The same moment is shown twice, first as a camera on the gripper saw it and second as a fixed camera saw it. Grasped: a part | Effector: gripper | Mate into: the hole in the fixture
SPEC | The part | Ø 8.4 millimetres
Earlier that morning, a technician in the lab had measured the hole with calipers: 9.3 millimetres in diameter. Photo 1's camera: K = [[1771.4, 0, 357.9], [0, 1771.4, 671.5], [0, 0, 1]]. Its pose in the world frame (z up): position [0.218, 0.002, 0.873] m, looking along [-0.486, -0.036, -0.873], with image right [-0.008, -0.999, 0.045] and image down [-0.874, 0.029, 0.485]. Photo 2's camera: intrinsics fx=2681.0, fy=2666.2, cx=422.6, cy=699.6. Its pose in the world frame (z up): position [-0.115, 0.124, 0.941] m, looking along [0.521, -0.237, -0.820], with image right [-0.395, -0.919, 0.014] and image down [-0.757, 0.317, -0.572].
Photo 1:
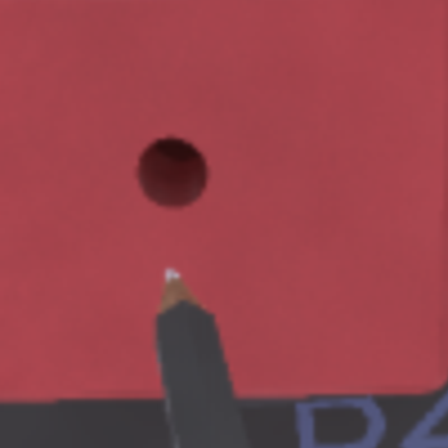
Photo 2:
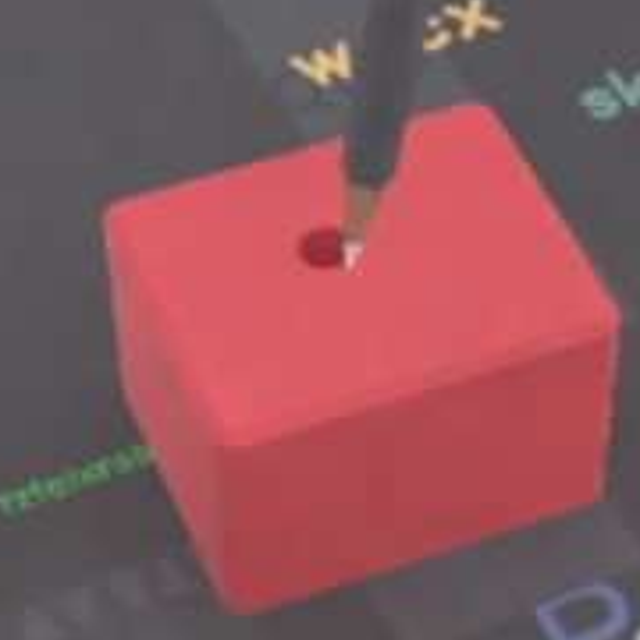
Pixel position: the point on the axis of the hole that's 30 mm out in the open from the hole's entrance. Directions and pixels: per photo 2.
(322, 103)
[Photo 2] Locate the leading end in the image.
(349, 263)
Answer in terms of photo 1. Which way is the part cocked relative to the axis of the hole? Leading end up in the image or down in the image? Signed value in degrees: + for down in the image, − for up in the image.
-5
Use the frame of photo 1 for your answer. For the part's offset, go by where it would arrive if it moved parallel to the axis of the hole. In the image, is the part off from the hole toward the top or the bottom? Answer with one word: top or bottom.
bottom
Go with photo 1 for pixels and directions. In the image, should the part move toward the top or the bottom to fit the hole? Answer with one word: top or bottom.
top
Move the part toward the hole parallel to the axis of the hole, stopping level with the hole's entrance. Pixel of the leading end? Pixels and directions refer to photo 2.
(349, 296)
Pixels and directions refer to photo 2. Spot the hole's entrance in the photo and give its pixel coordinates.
(325, 247)
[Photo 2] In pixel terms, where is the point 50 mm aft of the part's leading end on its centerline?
(399, 15)
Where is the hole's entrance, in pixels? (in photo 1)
(172, 173)
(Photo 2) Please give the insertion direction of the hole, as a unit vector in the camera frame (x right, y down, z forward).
[-0.01, 0.57, 0.82]
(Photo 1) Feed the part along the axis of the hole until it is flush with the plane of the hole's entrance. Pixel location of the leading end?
(173, 256)
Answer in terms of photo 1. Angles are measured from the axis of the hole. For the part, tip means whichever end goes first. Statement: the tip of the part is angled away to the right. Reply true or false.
false
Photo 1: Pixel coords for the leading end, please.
(171, 272)
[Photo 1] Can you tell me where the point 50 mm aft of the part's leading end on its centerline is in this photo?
(209, 441)
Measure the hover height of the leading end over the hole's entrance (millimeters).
7.3 mm
